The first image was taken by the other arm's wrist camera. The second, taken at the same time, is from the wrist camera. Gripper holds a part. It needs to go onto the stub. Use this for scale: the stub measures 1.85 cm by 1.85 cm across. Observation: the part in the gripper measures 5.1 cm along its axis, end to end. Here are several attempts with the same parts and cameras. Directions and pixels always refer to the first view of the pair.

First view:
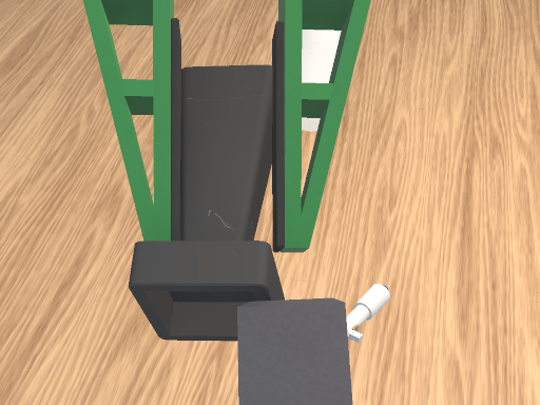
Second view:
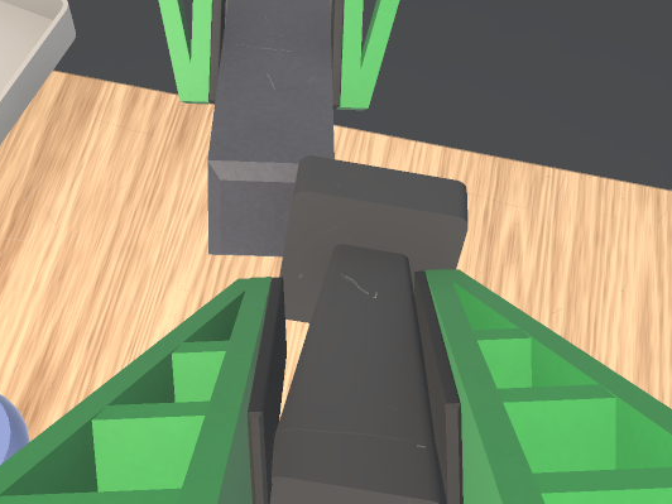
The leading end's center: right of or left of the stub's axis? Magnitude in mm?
Left, 15 mm
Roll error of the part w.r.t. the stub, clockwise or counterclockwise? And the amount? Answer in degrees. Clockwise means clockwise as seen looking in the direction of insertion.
Clockwise, 5°
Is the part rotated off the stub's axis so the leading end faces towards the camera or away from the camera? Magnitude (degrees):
Away, 2°
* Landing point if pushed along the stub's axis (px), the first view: (208, 322)

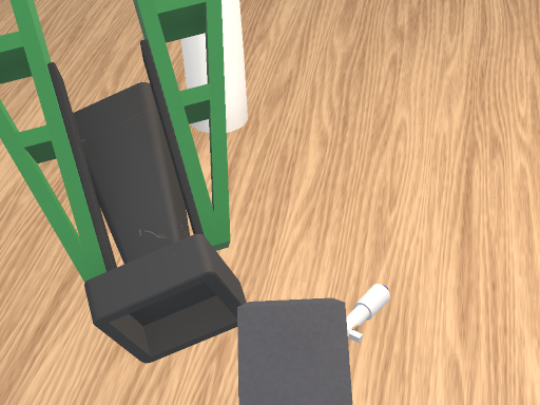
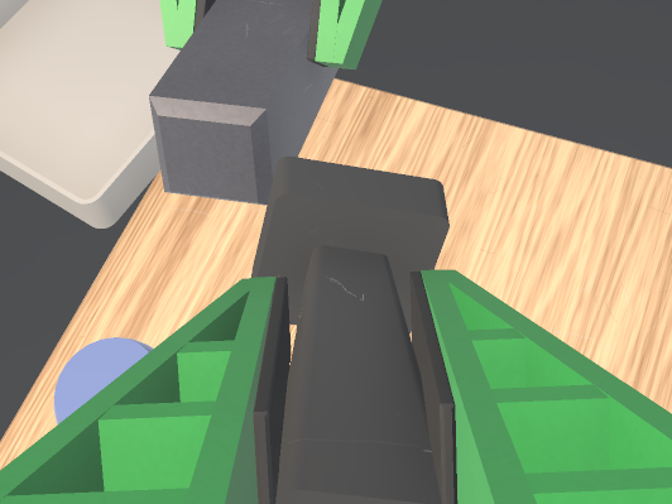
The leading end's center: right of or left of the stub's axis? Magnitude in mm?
Left, 21 mm
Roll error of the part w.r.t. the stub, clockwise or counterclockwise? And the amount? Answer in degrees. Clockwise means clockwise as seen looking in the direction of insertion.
Clockwise, 14°
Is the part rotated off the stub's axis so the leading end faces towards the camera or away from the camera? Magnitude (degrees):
Towards, 2°
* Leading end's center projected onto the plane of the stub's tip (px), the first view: (176, 339)
